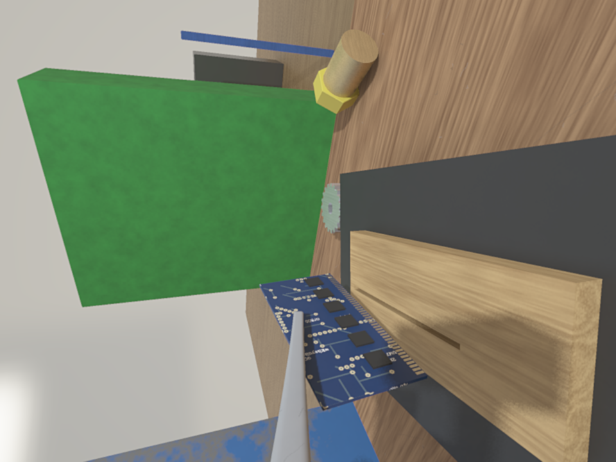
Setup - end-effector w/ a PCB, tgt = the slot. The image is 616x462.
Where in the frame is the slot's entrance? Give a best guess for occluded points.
(394, 310)

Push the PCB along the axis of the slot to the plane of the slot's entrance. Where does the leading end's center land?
(394, 310)

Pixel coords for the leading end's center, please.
(367, 313)

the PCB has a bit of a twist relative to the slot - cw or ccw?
cw

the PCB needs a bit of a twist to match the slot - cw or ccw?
ccw

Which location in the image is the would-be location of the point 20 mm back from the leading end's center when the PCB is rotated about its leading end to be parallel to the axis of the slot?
(332, 319)

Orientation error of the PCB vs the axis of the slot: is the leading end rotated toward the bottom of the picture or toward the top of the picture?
Up

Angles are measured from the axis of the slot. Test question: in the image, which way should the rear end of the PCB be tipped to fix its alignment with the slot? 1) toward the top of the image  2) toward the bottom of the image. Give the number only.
1

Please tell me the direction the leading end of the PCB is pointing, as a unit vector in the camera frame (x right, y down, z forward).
[0.93, -0.10, 0.35]

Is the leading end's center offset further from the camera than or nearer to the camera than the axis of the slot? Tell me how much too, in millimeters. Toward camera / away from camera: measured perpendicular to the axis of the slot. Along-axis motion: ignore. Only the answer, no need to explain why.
0.1 mm further

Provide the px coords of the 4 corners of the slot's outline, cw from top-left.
(355, 286), (457, 342), (457, 348), (355, 290)

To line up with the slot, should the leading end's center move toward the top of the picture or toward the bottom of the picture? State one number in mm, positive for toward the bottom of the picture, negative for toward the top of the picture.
+0.1

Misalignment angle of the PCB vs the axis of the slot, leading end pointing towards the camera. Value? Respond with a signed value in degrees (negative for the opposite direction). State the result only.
-1.1

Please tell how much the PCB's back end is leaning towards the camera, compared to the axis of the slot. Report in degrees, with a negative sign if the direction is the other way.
+1.1

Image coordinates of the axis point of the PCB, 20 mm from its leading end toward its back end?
(332, 321)
